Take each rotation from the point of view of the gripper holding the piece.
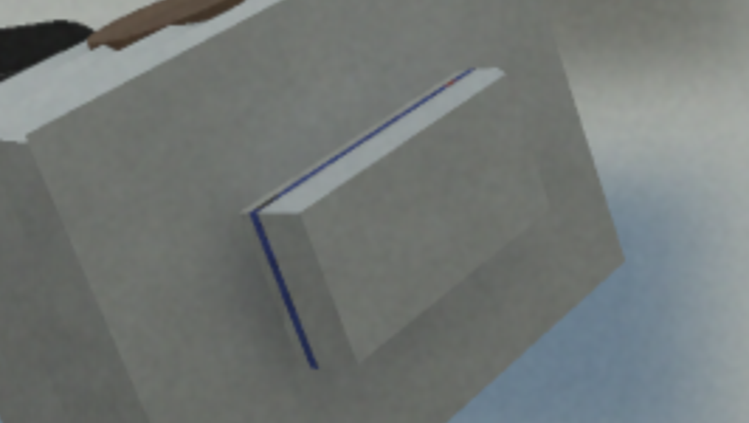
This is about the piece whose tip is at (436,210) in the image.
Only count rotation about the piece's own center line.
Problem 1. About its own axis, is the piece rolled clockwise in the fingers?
yes
